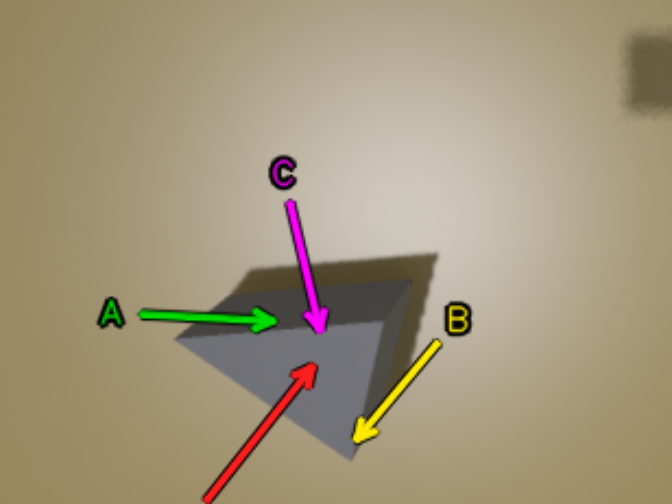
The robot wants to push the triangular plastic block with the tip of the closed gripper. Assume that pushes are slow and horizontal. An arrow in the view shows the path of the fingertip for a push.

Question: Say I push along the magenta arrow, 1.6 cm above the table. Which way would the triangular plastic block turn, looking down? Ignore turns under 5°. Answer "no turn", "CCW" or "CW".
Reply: no turn
